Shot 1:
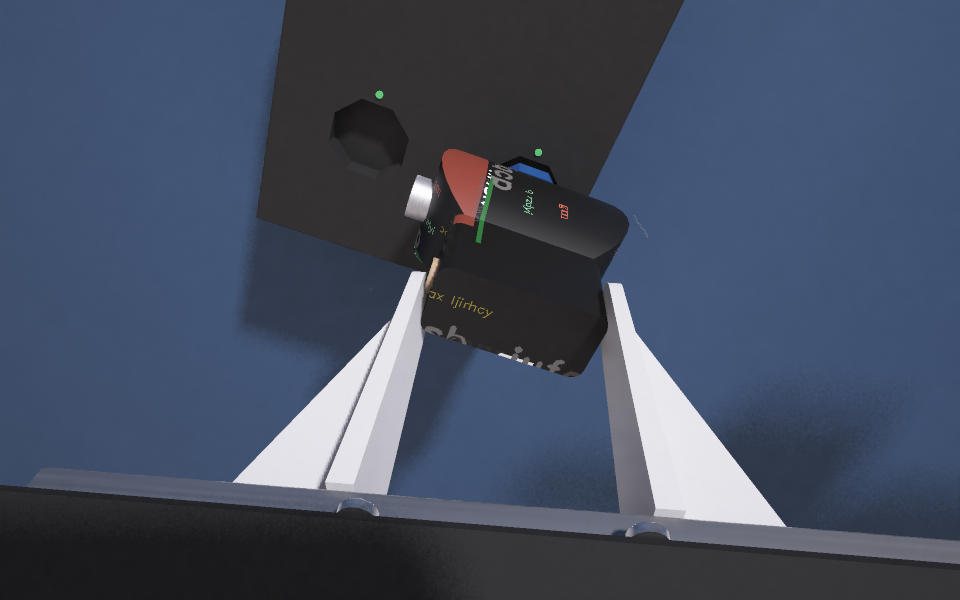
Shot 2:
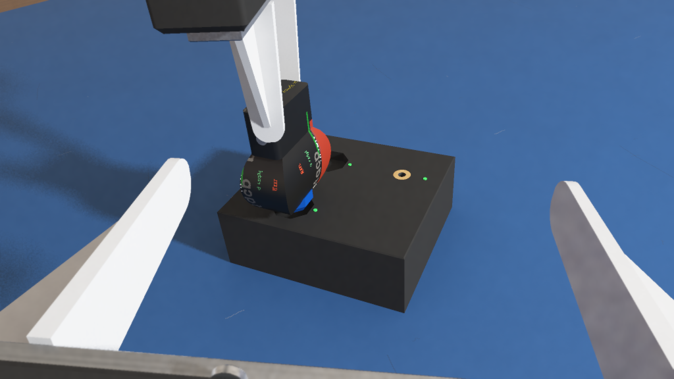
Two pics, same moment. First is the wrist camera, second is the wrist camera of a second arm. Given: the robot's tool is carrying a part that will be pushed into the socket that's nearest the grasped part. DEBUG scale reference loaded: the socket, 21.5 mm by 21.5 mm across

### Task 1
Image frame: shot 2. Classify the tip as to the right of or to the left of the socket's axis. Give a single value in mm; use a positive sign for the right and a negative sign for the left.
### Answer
0.3
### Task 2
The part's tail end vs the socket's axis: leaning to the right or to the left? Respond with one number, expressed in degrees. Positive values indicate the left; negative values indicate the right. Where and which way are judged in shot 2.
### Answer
0
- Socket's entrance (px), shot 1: (520, 194)
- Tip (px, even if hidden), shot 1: (521, 194)
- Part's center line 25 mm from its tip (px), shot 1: (518, 235)
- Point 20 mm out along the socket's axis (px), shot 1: (518, 225)
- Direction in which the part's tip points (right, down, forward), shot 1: [0.08, -0.56, 0.82]
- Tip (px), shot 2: (293, 203)
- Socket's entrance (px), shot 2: (292, 205)
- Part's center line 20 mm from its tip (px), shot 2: (288, 172)
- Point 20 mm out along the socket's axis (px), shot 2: (288, 174)
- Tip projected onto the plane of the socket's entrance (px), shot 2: (293, 205)
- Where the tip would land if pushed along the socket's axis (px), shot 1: (521, 193)
